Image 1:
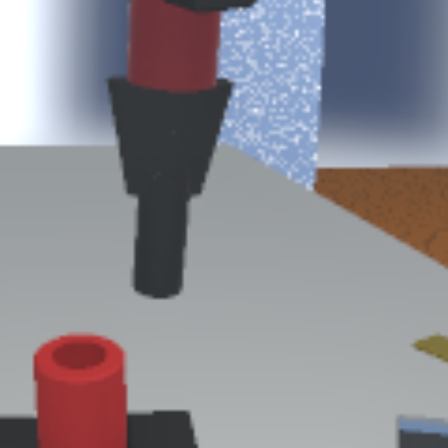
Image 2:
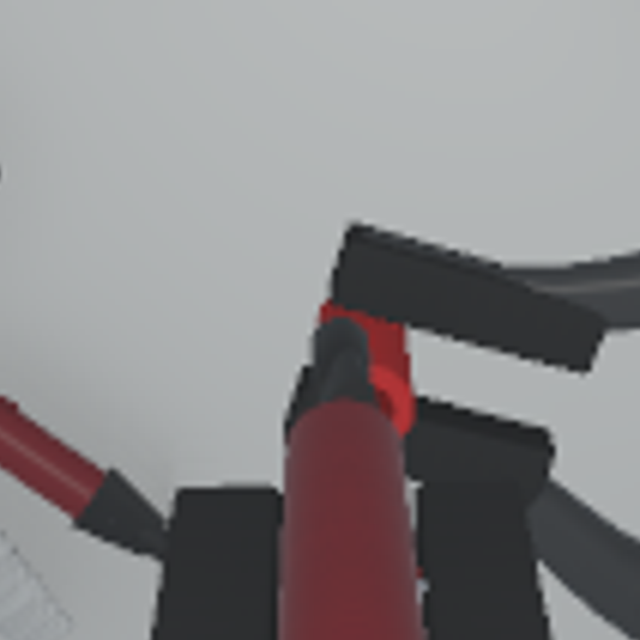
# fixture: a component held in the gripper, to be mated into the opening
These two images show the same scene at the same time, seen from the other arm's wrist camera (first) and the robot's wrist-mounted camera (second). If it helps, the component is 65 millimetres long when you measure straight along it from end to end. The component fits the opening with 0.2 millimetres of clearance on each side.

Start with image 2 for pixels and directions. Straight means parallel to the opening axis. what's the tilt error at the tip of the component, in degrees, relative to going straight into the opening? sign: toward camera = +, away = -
-4°

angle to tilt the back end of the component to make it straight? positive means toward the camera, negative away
-4°

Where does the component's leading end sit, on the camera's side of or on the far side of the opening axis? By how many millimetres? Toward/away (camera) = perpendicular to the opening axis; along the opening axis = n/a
Camera's side, 11.3 mm

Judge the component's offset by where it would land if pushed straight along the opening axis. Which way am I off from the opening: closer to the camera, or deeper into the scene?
Closer to the camera.
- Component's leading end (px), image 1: (157, 288)
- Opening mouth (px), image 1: (79, 354)
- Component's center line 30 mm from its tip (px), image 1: (173, 47)
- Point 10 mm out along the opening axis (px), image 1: (76, 280)
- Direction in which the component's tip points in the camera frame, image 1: [-0.03, 0.96, 0.29]
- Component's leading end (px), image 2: (339, 343)
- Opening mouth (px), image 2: (365, 411)
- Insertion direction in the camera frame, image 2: [-0.01, -0.25, 0.97]
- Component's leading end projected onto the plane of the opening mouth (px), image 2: (339, 320)
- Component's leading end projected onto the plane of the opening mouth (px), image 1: (157, 327)

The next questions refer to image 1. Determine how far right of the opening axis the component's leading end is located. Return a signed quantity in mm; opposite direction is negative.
9.6

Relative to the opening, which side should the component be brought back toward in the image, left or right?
Left
